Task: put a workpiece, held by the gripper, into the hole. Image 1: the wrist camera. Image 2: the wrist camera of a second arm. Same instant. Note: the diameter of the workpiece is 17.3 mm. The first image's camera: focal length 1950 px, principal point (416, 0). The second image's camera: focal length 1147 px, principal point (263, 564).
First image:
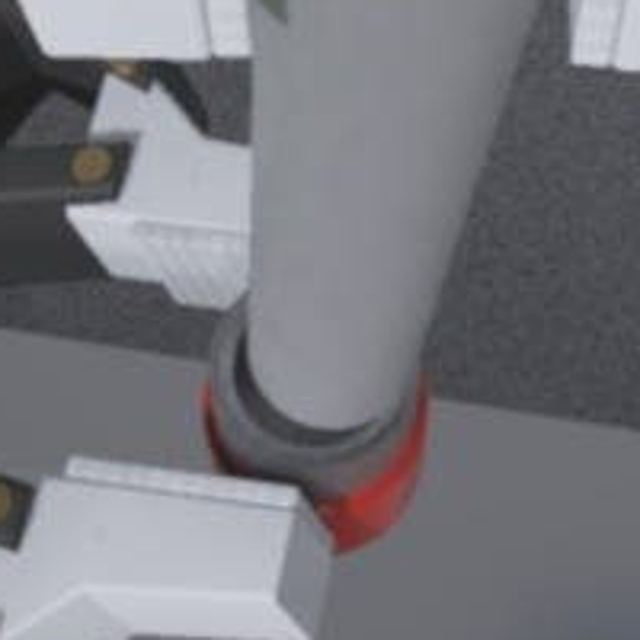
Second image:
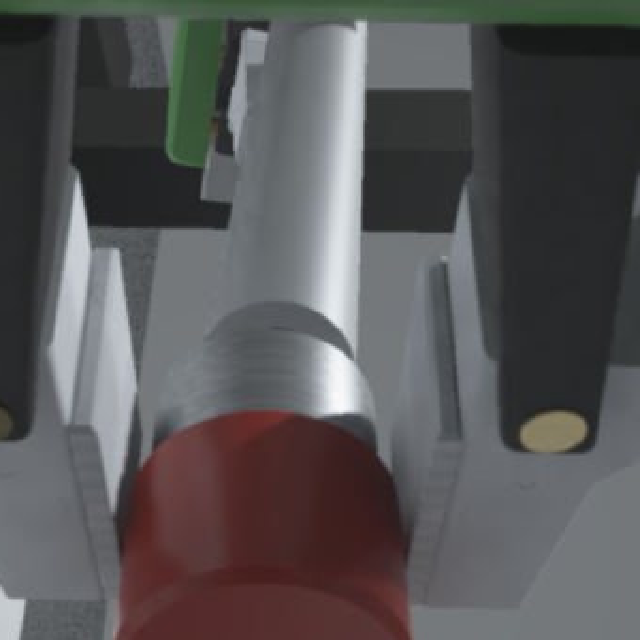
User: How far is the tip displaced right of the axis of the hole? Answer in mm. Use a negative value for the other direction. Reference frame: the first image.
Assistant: 2.0
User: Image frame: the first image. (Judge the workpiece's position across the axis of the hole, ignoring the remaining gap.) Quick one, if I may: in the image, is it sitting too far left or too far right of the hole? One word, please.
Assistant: right
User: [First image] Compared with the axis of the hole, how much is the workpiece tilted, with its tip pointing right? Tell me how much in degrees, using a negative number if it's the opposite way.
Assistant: -3
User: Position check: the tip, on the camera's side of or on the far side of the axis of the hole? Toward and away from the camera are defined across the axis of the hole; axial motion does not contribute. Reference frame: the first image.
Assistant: Camera's side
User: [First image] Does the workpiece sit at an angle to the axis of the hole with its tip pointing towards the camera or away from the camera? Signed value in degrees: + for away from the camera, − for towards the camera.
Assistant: 5
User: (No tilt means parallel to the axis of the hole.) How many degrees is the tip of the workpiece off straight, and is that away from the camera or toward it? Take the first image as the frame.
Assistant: 5°, away from the camera
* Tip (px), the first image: (333, 343)
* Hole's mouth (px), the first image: (314, 363)
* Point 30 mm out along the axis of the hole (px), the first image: (310, 257)
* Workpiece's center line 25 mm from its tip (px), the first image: (345, 271)
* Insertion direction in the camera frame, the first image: [-0.03, 0.49, 0.87]
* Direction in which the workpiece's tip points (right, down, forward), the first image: [-0.08, 0.42, 0.91]
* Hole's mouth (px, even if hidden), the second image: (265, 418)
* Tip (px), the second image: (277, 369)
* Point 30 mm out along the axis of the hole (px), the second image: (266, 257)
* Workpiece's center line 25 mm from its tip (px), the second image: (291, 258)
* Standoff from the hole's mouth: 11.4 mm
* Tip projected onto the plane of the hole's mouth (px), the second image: (278, 436)
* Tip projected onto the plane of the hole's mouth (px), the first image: (333, 379)
